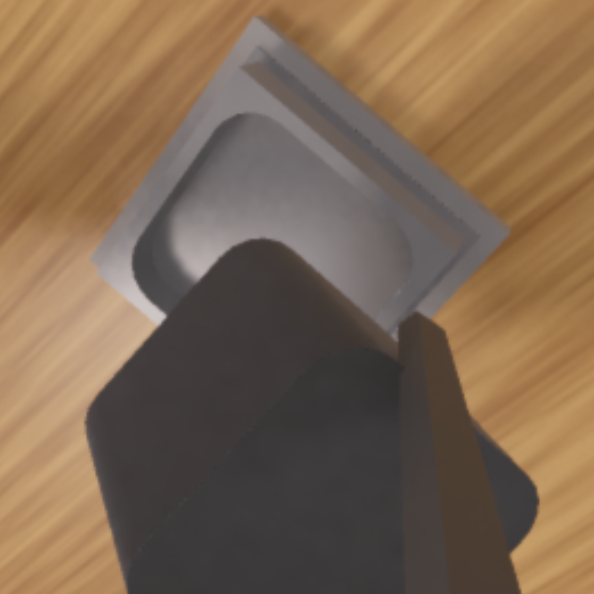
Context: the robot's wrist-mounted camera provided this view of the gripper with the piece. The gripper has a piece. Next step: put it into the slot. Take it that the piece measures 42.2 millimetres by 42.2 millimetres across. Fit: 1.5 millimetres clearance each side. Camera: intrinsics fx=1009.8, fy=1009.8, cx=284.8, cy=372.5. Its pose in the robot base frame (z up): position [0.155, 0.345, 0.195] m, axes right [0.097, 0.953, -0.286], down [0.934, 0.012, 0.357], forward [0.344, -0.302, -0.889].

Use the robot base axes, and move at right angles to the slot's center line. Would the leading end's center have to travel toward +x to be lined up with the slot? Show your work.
Move to the right ≈ -12.0 mm, along [0.10, 0.99, 0.00]
Move toward the bottom of the picture ≈ -10.0 mm, along [0.99, -0.10, 0.00]
x: -12.0 × 0.1 + -10.0 × 0.99 = -11.1 mm
Answer: No

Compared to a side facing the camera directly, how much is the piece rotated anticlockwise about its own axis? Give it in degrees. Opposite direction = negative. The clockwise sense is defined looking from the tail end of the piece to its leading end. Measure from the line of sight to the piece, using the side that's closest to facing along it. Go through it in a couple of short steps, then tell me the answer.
Across its leading end, its midline runs from (169, 500) to (352, 301)
Square to the camera, that would run from (140, 473) to (376, 332)
So it's rolled about 19° anticlockwise
Answer: +19

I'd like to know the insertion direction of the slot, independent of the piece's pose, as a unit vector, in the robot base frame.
[0.00, 0.00, -1.00]

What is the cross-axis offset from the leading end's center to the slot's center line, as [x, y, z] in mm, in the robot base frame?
[-11.1, -11.0, 0.0]

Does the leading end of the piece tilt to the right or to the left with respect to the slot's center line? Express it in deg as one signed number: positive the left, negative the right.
+34

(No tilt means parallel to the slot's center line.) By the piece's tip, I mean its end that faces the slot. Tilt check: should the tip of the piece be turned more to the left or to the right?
right

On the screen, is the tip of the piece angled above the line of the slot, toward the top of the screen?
Yes

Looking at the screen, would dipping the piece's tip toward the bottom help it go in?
Yes

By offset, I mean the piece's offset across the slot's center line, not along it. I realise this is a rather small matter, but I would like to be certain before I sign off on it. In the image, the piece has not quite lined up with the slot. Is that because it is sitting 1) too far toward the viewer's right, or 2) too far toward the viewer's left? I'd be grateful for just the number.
1

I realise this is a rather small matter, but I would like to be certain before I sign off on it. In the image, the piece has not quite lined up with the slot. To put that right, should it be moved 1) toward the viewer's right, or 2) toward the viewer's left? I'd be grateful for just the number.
2

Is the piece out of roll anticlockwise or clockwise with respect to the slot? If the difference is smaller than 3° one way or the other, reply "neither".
Clockwise

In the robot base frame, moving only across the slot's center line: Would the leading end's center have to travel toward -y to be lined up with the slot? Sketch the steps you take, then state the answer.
Move to the right ≈ -12.0 mm, along [0.10, 0.99, 0.00]
Move toward the bottom of the picture ≈ -10.0 mm, along [0.99, -0.10, 0.00]
y: -12.0 × 0.99 + -10.0 × -0.1 = -10.9 mm
Answer: Yes

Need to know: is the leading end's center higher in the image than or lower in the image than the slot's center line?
Lower

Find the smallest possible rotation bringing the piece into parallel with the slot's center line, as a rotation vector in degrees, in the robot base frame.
[33, -8, 0]
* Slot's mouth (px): (266, 263)
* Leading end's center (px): (259, 403)
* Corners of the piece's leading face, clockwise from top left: (255, 216), (436, 376), (262, 559), (62, 432)
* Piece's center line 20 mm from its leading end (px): (298, 469)
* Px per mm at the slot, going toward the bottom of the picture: 5.1
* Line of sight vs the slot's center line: 24°
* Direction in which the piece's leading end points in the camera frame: [-0.29, -0.43, 0.85]
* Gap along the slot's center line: 41.5 mm
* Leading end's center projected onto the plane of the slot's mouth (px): (326, 319)
